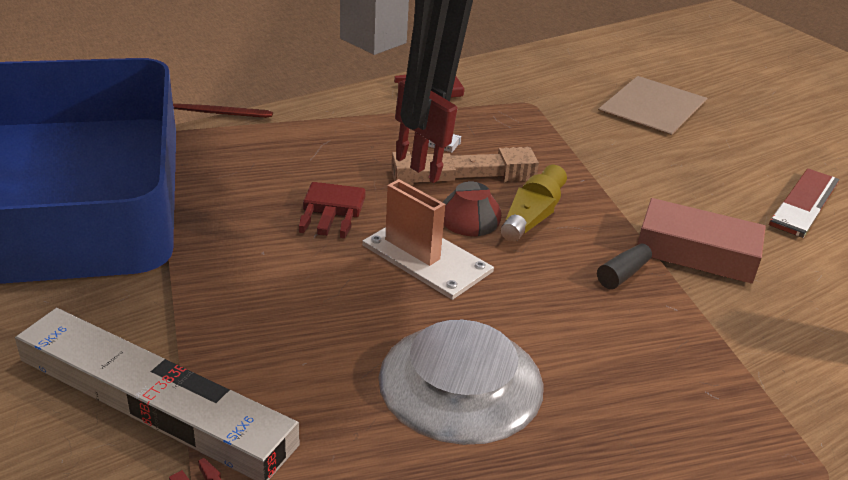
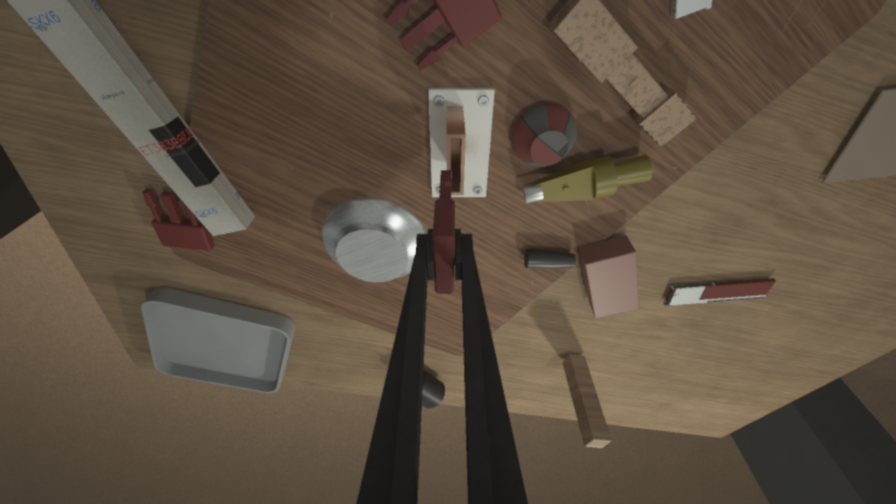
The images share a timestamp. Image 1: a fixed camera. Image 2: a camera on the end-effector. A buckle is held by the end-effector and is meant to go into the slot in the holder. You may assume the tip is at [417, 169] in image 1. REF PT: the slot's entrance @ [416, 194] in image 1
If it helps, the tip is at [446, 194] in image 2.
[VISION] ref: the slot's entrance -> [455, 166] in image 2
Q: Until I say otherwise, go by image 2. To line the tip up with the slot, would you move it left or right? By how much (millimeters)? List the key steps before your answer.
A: Tip at [446, 194], slot at [455, 166]
Gap along the axis ≈ 19.3 mm
Pushed straight in, it lands at [446, 173]
Its miss has a component of 9.4 px left
Scale that way ≈ 2.0 px/mm
Offset = 9.4 / 2.0 = 4.7 mm
Answer: Right, 4.7 mm

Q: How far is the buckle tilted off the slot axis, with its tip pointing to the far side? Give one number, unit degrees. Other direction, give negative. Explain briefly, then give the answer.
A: If it were straight, the buckle would be seen about 33° from end-on
It's seen about 38° from end-on
Its tail end leans 38 - 33 = 5° to the far side, so its tip points to the near side
Answer: -5

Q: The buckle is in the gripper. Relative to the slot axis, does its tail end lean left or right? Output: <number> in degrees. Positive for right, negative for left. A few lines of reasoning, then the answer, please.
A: Tip at [446, 194]
30 mm back along its center line: [444, 240]
If it were straight, that would be at [446, 235]
The difference has a component of 1.3 px left
At about 2.48 px/mm, that's 1.3 / 2.48 = 0.5 mm
Its tail end leans asin(0.5 / 30) = 1° that way, so its tip points right
Answer: -1

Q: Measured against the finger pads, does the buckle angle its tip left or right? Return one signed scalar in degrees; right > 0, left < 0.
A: 1

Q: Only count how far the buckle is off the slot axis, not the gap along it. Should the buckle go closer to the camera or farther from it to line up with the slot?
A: Closer

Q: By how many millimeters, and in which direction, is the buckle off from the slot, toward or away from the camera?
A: 3.5 mm away from the camera

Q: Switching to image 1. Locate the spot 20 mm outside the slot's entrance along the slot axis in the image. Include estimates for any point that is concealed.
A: [418, 162]

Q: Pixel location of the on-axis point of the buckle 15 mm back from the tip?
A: [420, 145]

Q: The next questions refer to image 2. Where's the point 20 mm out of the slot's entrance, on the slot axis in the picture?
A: [456, 188]

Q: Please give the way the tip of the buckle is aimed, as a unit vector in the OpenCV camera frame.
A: [0.02, -0.74, 0.68]

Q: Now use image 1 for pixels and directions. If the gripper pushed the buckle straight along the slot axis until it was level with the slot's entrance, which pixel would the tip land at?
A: [415, 200]

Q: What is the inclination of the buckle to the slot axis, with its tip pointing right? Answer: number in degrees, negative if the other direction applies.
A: -4

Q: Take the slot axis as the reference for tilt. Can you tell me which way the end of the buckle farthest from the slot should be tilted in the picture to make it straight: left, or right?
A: Left
